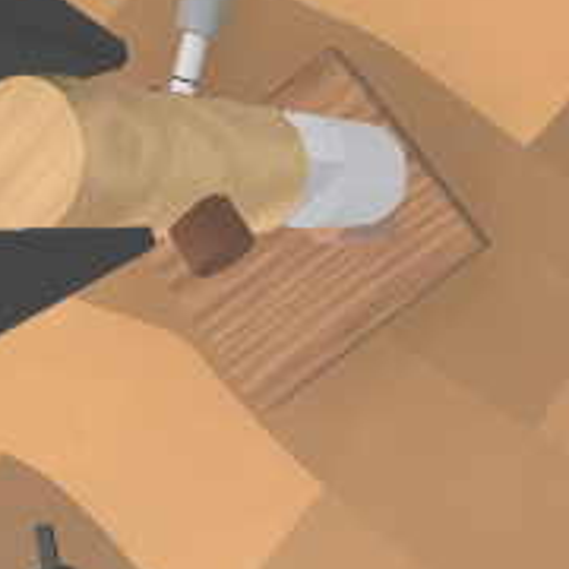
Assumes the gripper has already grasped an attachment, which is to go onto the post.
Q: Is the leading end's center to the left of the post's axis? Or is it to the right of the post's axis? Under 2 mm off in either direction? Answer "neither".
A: Right
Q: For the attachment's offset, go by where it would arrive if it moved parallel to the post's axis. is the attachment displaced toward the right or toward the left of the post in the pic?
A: toward the right
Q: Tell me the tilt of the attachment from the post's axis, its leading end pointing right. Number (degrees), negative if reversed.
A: 15
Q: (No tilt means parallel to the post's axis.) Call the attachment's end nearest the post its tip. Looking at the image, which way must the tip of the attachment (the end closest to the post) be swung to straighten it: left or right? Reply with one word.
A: left
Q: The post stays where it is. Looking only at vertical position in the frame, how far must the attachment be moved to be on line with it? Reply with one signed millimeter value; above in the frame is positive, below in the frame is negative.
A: -8.6 mm
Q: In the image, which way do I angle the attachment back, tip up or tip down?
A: Tip down
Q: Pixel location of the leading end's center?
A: [361, 174]
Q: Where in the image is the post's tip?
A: [323, 223]
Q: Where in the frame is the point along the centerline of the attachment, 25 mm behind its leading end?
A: [287, 170]
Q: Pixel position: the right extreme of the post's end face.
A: [343, 223]
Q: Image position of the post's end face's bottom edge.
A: [323, 243]
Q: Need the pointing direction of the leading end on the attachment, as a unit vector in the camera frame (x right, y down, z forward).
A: [0.45, 0.00, 0.89]
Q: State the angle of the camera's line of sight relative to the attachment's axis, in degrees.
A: 27 deg
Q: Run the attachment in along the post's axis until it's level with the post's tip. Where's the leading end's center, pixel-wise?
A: [363, 174]
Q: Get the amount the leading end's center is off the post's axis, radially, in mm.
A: 11.3 mm
